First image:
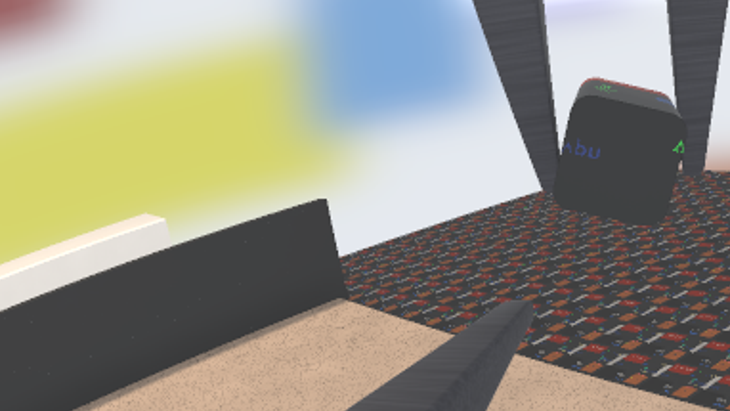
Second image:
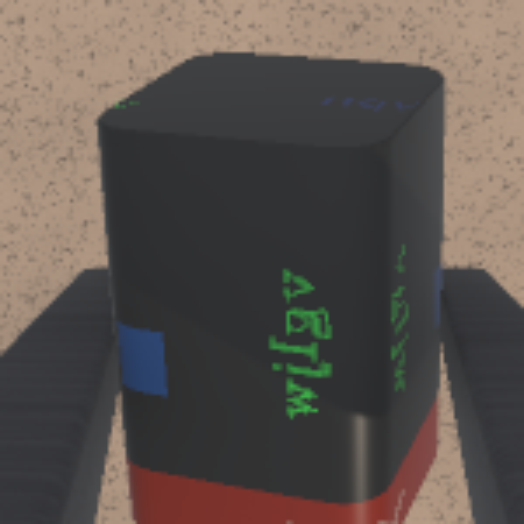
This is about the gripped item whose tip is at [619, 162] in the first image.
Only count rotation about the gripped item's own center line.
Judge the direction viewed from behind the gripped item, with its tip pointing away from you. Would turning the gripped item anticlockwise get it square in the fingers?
No

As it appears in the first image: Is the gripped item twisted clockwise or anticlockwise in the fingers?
Clockwise
